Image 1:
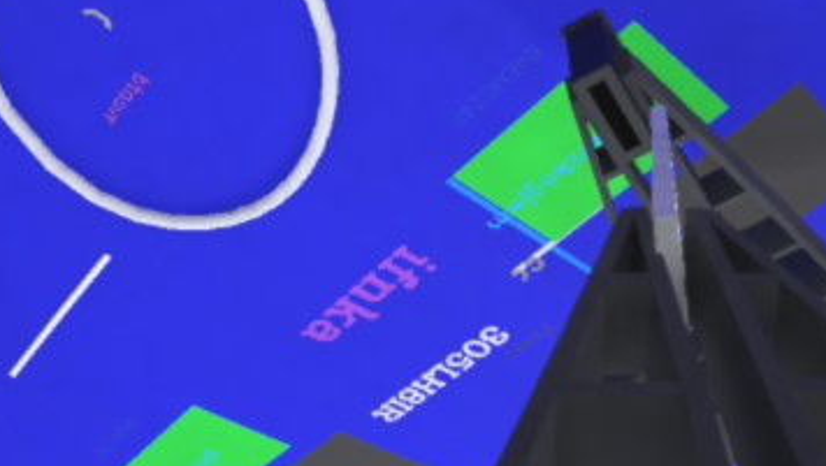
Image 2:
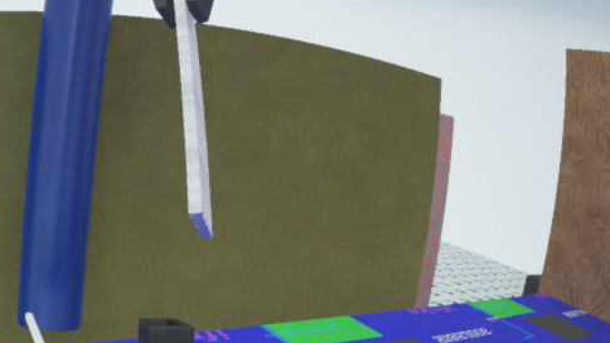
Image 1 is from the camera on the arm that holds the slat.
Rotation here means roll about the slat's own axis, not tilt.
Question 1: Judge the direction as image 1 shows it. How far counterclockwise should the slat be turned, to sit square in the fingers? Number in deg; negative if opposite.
-9
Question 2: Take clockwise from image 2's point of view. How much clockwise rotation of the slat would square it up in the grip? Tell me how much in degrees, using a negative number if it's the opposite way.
-9
